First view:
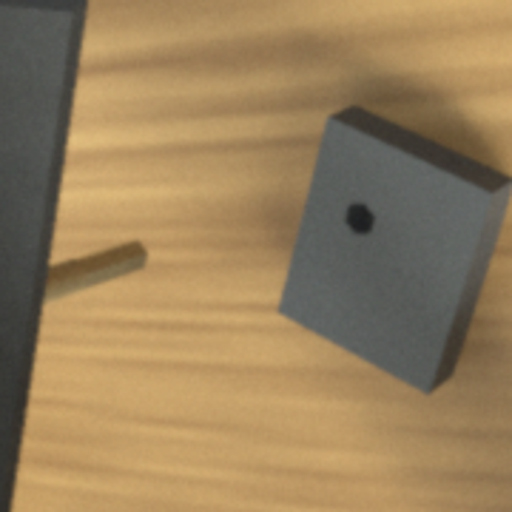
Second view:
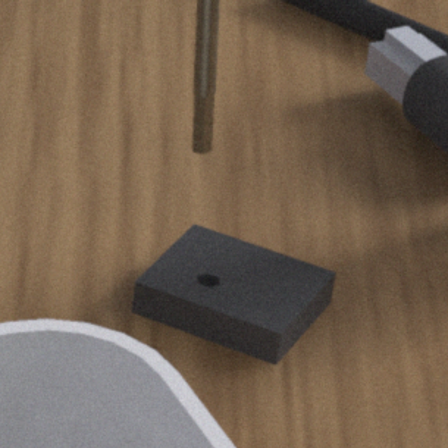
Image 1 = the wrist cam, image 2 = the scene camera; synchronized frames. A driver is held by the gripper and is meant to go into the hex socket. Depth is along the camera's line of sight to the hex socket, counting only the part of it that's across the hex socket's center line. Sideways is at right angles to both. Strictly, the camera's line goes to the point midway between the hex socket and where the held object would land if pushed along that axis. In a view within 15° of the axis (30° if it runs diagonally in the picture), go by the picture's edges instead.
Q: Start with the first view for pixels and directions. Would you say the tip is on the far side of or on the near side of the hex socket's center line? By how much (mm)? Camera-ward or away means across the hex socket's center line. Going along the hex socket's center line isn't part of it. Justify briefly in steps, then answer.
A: The first view: tip at [136, 254], hex socket at [359, 219]
The second view: tip at [201, 150], hex socket at [208, 280]
Let g be the gap along the axis, d the offset away from the first view's camera, and s the offset downward in the first view
s ≈ -7.4 mm
In the first view it looks 22.2 mm out along the axis: 0.57 g + 0.82 d + 0.03 s = 22.2
In the second view it looks 20.1 mm out along the axis: 0.84 g - 0.49 d + 0.23 s = 20.1
Solving: g = 29.8 mm, d = 6.6 mm
Answer: Far side, 6.6 mm
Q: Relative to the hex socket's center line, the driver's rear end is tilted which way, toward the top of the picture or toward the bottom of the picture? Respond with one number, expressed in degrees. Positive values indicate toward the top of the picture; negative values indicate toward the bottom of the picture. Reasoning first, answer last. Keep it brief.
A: Tip at [136, 254]
10 mm back along its center line: [75, 275]
If it were straight, that would be at [74, 282]
The difference has a component of 5.8 px toward the top of the picture
At about 10.03 px/mm, that's 5.8 / 10.03 = 0.6 mm
Its rear end leans asin(0.6 / 10) = 3° that way, so its tip points toward the bottom of the picture
Answer: +3
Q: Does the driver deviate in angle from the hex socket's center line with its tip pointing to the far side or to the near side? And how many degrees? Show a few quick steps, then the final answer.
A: Tip at [136, 254]
10 mm back along its center line: [75, 275]
If it were straight, that would be at [74, 282]
The difference has a component of 4.2 px to the near side
At about 7.08 px/mm, that's 4.2 / 7.08 = 0.6 mm
Its rear end leans asin(0.6 / 10) = 3° that way, so its tip points to the far side
Answer: Far side, 3°
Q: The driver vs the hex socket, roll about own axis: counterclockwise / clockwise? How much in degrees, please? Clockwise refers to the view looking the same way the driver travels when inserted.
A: Counterclockwise, 2°
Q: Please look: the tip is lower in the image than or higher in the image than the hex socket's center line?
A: Higher
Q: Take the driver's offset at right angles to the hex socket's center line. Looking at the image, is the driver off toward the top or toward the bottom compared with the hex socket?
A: It's off toward the top of the image.
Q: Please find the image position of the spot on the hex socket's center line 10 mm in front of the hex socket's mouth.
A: [314, 243]
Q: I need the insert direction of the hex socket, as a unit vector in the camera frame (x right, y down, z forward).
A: [0.69, -0.21, 0.70]
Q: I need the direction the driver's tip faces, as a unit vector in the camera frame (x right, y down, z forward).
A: [0.67, -0.13, 0.73]
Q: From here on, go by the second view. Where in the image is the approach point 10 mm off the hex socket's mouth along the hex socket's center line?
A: [215, 229]
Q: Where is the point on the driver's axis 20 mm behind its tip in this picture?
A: [206, 32]
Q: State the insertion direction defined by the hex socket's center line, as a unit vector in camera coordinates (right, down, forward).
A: [-0.02, 0.79, 0.61]
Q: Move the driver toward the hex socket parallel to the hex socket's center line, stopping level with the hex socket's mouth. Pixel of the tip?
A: [180, 307]
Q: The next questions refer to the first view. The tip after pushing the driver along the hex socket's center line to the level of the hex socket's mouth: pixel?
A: [291, 182]
